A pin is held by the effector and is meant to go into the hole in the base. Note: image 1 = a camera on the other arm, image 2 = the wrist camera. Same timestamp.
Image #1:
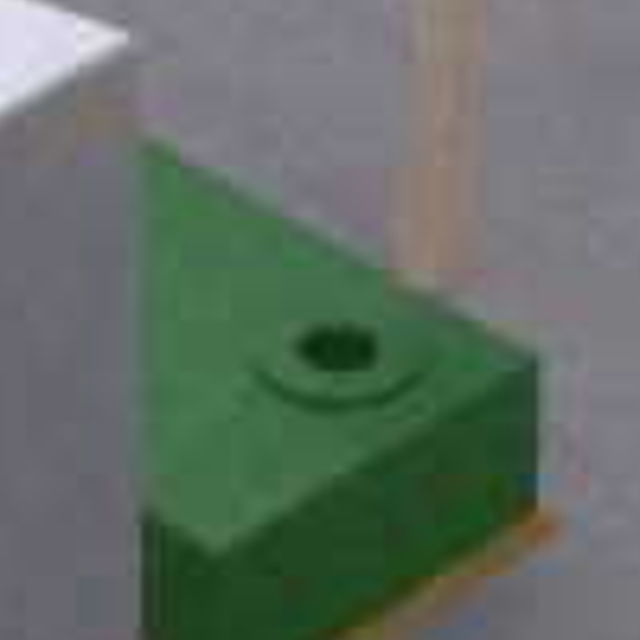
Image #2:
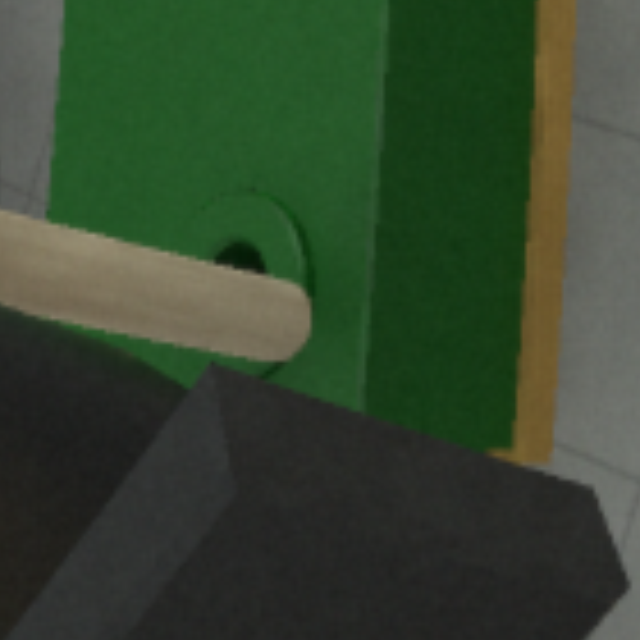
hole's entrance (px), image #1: [339, 346]
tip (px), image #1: [431, 285]
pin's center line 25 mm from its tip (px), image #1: [449, 51]
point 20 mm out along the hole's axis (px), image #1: [337, 179]
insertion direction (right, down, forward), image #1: [0.00, 0.83, 0.56]
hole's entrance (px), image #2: [231, 286]
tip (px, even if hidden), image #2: [280, 322]
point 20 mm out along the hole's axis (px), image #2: [56, 275]
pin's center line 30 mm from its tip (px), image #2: [58, 273]
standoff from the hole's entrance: 4 mm
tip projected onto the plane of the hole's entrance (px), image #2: [311, 323]
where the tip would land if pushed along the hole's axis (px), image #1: [431, 315]

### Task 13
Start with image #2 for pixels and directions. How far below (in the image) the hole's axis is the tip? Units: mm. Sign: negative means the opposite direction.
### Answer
3

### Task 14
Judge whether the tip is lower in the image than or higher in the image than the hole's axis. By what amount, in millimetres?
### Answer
lower, 3 mm

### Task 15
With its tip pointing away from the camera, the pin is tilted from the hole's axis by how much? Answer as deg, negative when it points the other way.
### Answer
11.5

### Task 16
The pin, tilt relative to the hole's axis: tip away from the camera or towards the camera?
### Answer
away

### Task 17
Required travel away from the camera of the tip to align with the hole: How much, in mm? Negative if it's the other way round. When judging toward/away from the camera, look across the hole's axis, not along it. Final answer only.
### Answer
10

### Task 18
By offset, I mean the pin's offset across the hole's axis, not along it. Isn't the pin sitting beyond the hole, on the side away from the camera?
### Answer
No

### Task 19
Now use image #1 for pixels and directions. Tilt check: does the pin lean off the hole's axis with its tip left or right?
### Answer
left

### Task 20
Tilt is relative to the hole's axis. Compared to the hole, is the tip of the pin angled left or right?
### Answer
Left.
